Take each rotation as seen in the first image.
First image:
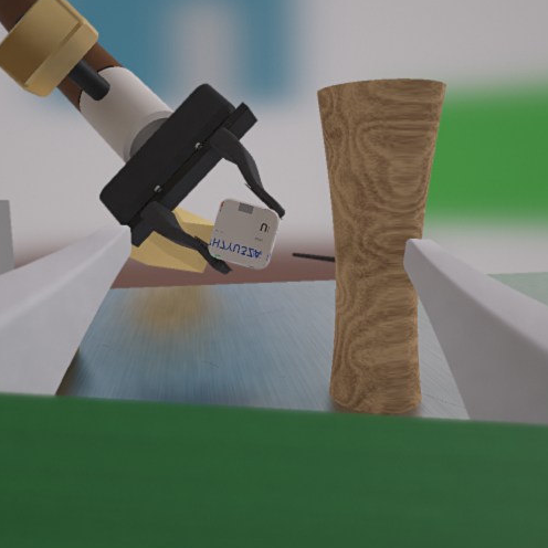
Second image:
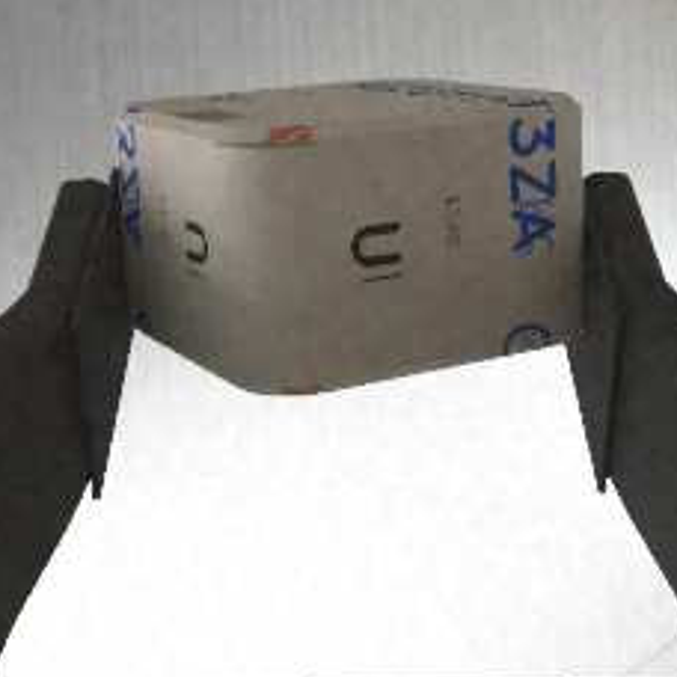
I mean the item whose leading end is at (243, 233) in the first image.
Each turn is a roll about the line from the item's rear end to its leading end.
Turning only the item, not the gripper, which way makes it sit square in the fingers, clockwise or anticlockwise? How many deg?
Clockwise, 28.3 degrees
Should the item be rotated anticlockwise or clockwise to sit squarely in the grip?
Clockwise
